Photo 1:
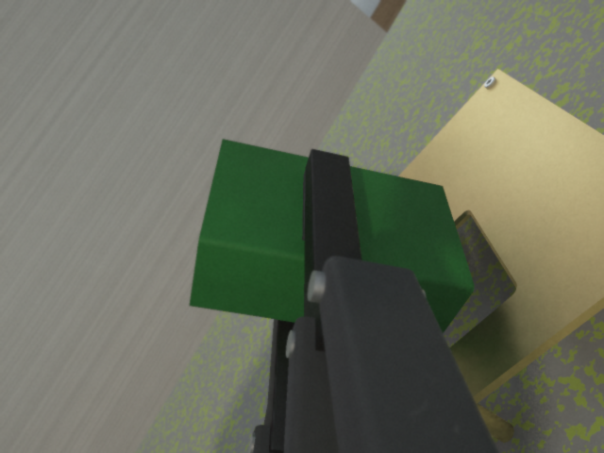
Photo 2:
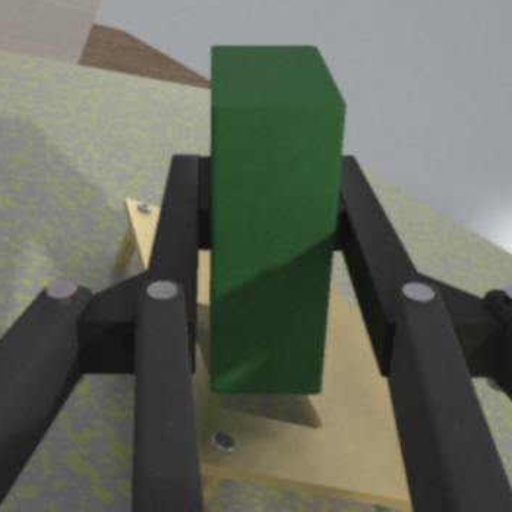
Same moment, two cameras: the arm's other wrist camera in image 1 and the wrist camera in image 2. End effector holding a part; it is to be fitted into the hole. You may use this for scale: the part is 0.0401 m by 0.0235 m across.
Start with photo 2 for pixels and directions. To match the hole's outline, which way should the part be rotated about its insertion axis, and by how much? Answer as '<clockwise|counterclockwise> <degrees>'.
counterclockwise 12.3

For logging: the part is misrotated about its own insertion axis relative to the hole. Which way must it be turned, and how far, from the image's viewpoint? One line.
counterclockwise 12.3 degrees

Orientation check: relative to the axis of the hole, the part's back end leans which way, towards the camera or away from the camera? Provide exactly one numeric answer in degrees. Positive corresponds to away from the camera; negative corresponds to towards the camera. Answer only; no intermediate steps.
-14.9

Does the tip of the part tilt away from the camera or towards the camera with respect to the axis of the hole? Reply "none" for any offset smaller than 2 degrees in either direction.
away

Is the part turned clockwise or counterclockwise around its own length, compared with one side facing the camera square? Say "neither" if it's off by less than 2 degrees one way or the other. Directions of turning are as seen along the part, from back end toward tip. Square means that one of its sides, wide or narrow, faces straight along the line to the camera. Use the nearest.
counterclockwise

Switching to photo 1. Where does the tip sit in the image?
[438, 260]

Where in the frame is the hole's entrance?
[456, 274]

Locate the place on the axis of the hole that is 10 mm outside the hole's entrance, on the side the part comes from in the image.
[430, 255]

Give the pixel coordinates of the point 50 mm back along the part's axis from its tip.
[258, 227]

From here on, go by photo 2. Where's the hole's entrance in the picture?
[247, 358]

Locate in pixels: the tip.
[259, 333]

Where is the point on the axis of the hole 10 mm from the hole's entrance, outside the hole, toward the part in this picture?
[264, 323]

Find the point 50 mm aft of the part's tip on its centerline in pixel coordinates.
[267, 135]

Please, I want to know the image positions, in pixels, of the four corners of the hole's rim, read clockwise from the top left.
[185, 300], [266, 321], [320, 426], [223, 406]

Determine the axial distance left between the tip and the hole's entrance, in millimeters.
7.1 mm

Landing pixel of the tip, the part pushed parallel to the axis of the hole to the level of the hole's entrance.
[247, 358]

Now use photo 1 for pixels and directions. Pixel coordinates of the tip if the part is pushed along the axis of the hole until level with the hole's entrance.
[456, 274]

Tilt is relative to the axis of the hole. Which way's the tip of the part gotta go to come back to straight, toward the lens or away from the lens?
Away

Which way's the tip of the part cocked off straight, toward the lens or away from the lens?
Toward

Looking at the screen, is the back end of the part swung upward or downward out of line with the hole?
downward
